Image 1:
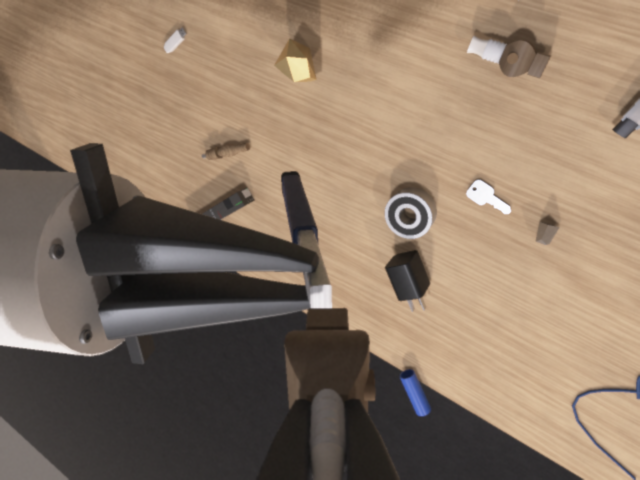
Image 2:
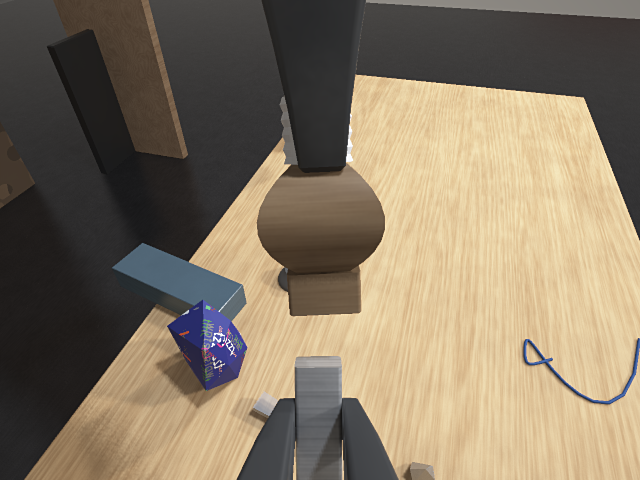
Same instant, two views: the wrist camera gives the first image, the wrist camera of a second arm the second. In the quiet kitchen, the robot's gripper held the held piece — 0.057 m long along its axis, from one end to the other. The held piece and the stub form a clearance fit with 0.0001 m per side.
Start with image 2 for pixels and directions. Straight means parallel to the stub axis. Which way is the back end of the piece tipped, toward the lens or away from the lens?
Toward the lens
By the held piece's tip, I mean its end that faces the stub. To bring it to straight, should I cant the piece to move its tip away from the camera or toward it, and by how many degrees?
Tip toward the camera, 9°
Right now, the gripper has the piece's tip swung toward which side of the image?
Right
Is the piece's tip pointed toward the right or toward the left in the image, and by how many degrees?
Toward the right, 2°
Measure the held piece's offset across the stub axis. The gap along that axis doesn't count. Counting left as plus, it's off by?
-2 mm
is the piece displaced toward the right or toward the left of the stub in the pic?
toward the right
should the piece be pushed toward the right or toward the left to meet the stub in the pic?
toward the left
